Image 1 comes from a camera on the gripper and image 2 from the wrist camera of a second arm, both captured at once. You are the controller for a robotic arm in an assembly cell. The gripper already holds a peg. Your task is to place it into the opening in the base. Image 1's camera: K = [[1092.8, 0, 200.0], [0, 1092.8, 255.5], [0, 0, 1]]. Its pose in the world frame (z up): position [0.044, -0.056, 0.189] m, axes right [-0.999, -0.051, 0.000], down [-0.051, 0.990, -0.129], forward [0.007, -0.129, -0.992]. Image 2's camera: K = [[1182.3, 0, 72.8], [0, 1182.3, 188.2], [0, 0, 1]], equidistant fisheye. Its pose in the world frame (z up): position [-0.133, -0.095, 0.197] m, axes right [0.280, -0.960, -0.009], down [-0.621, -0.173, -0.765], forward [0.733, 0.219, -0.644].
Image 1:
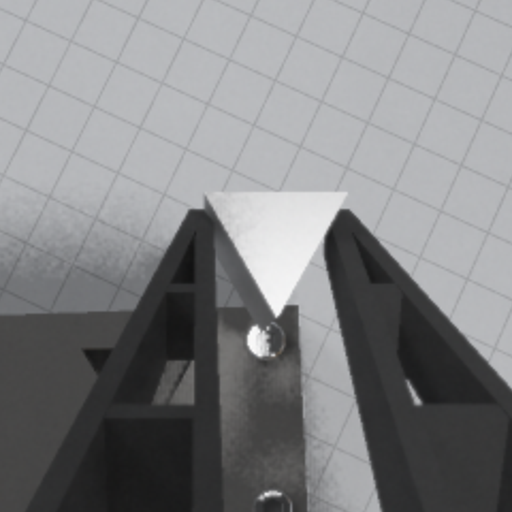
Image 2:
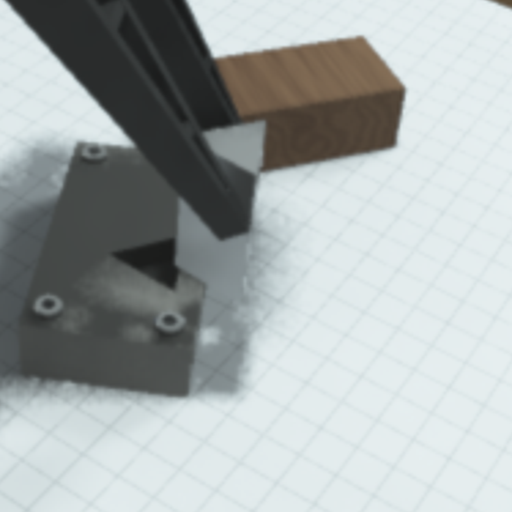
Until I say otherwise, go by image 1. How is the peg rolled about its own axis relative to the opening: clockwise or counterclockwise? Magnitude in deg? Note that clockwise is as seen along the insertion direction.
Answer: 2° clockwise
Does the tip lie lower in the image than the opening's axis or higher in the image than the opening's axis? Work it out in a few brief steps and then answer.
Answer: Tip at (260, 267), opening at (141, 381)
Gap along the axis ≈ 16.6 mm
Pushed straight in, it lands at (255, 279)
Its miss has a component of 101.6 px toward the top of the picture
Scale that way ≈ 6.33 px/mm
Offset = 101.6 / 6.33 = 16.1 mm
Final answer: higher
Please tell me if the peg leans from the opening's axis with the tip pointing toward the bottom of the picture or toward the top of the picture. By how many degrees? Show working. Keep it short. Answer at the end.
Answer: Tip at (260, 267)
30 mm back along its center line: (274, 236)
If it were straight, that would be at (274, 236)
The difference has a component of 0.0 px toward the bottom of the picture
At about 8.48 px/mm, that's 0.0 / 8.48 = 0.0 mm
Its back end leans asin(0.0 / 30) = 0° that way
Final answer: 0°
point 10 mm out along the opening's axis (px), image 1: (138, 380)
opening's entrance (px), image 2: (156, 259)
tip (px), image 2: (222, 271)
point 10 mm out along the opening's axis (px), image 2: (158, 226)
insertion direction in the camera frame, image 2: [0.01, 0.76, 0.64]
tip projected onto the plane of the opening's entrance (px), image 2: (216, 328)
